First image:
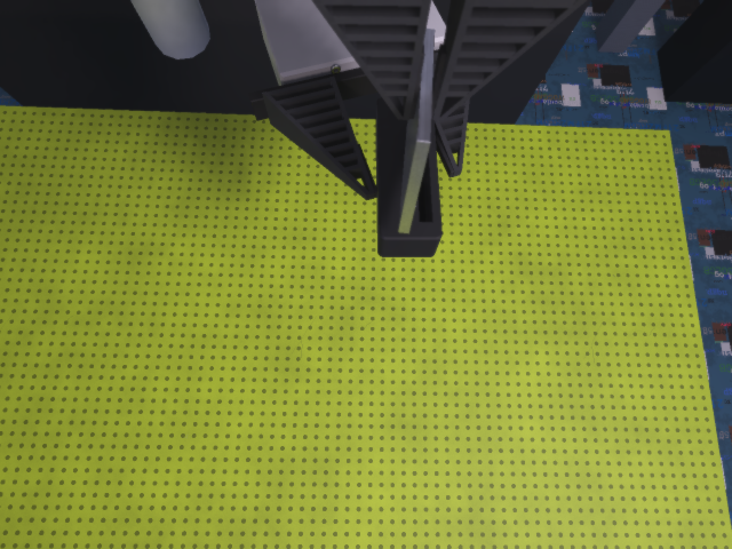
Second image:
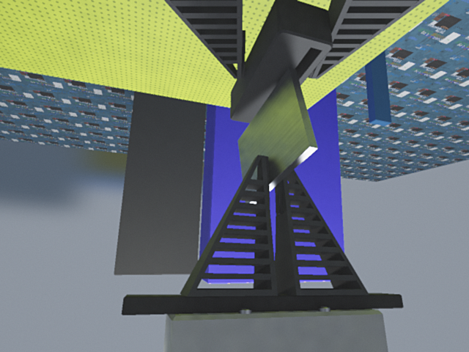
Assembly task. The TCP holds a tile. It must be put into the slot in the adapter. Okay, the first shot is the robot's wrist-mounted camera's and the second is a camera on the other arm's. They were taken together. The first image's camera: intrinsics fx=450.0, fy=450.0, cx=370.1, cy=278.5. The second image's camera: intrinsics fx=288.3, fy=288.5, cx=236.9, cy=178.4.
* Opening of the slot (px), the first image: (422, 159)
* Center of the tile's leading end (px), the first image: (407, 176)
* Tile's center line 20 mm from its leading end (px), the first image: (415, 138)
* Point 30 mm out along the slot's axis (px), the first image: (432, 111)
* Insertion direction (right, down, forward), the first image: [-0.02, 0.35, 0.94]
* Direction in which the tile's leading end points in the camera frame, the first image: [-0.07, 0.51, 0.86]
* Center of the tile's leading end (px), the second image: (262, 109)
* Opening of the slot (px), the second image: (284, 90)
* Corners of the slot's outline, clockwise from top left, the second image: (310, 47), (322, 50), (266, 120), (258, 118)
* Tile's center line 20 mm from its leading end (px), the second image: (268, 139)
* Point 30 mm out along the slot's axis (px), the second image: (287, 142)
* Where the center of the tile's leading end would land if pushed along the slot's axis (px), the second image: (262, 100)
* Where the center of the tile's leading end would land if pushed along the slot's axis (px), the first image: (406, 183)

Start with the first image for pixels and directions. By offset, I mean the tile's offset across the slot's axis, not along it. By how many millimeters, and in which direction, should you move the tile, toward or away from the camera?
13.5 mm away from the camera

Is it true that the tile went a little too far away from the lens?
No

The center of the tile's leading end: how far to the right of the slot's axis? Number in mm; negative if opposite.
-4.8

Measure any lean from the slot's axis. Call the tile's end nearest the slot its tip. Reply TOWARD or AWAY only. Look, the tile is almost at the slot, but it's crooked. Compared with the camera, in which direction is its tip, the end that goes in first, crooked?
TOWARD

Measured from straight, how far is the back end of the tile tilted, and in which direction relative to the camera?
11°, away from the camera

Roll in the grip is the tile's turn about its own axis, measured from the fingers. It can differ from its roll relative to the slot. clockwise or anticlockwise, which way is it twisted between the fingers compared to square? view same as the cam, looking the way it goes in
clockwise

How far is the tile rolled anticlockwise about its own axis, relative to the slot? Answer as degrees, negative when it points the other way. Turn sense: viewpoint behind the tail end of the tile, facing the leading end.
-7

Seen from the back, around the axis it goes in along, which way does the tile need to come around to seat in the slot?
Counterclockwise
